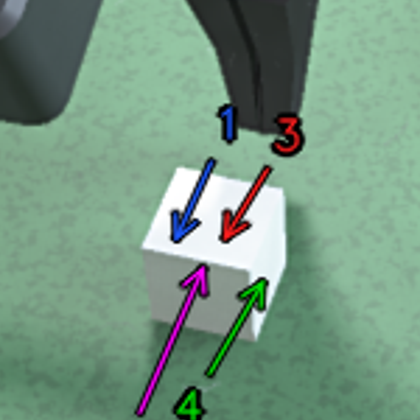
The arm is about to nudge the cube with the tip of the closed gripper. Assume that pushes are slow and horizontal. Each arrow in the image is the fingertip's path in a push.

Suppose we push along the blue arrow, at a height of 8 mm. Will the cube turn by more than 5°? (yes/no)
yes

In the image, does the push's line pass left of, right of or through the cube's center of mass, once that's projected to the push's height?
Left of it

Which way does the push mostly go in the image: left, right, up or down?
down

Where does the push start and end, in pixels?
From [211, 161] to [176, 238]
